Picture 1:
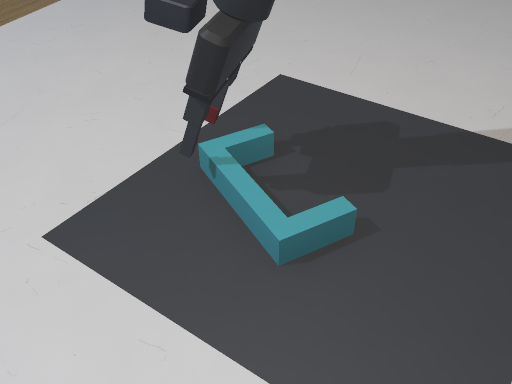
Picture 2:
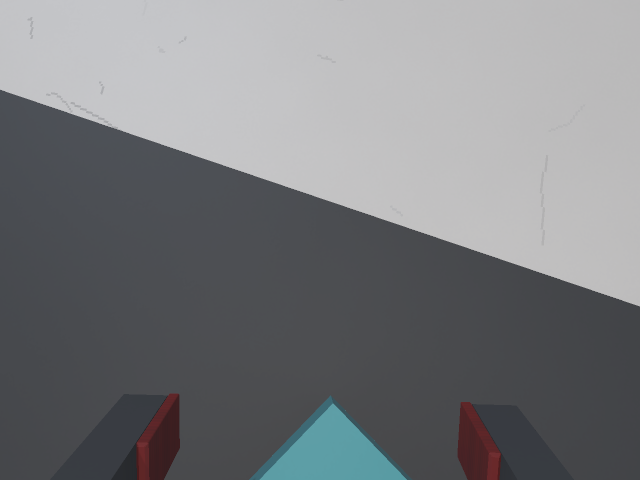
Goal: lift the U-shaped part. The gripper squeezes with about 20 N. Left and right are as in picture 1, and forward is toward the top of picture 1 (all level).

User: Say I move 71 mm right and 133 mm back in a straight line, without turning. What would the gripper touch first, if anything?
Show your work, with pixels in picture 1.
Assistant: Path of the gripper's tip: (198, 136) to (275, 229)
Height above the table: 40 mm to 40 mm
Nothing is in the way.
Answer: Nothing
